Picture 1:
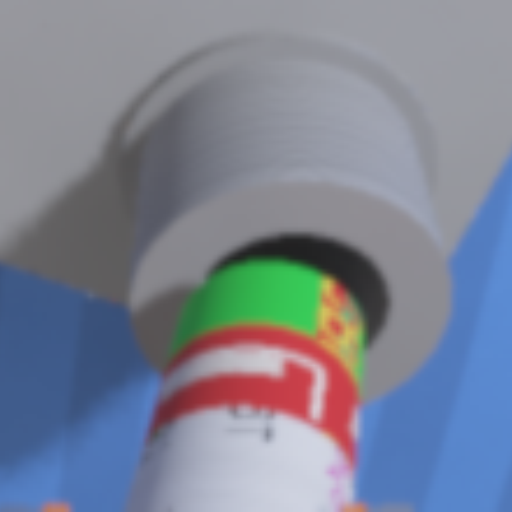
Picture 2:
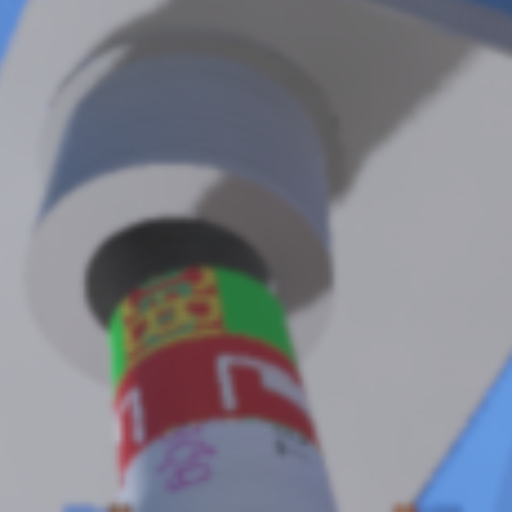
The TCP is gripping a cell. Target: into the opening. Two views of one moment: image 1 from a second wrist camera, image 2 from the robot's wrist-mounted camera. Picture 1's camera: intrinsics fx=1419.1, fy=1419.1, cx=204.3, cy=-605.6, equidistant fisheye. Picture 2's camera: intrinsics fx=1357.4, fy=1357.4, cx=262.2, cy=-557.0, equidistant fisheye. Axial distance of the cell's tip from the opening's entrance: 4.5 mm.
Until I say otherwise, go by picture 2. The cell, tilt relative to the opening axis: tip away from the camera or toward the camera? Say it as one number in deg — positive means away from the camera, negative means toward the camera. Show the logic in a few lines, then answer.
Tip at (198, 332)
10 mm back along its center line: (211, 411)
If it were straight, that would be at (193, 408)
The difference has a component of 2.4 px away from the camera
At about 9.47 px/mm, that's 2.4 / 9.47 = 0.3 mm
Its tail end leans asin(0.3 / 10) = 2° that way, so its tip points toward the camera
Answer: -2

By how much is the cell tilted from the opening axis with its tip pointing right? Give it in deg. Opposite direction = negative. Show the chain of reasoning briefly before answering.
Tip at (198, 332)
10 mm back along its center line: (211, 411)
If it were straight, that would be at (193, 408)
The difference has a component of 18.6 px right
At about 13.55 px/mm, that's 18.6 / 13.55 = 1.4 mm
Its tail end leans asin(1.4 / 10) = 8° that way, so its tip points left
Answer: -8

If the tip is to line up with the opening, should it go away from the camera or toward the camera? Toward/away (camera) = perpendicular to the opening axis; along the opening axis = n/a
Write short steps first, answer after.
Picture 2: tip at (198, 332), opening at (178, 291)
Picture 1: tip at (271, 332), opening at (292, 308)
Let g be the gap along the axis, d the offset away from picture 2's camera, and s the offset to the right in picture 2
s ≈ 1.9 mm
In picture 2 it looks 3.4 mm out along the axis: 0.58 g + 0.81 d - 0.01 s = 3.4
In picture 1 it looks 1.8 mm out along the axis: 0.61 g - 0.78 d - 0.14 s = 1.8
Solving: g = 4.6 mm, d = 0.9 mm
Answer: Toward
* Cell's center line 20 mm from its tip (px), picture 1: (242, 495)
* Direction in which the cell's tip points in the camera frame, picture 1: [0.13, 0.03, 0.99]
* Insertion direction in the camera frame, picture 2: [0.00, 0.01, 1.00]
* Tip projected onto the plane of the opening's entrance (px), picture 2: (200, 302)
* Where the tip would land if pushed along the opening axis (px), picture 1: (269, 299)
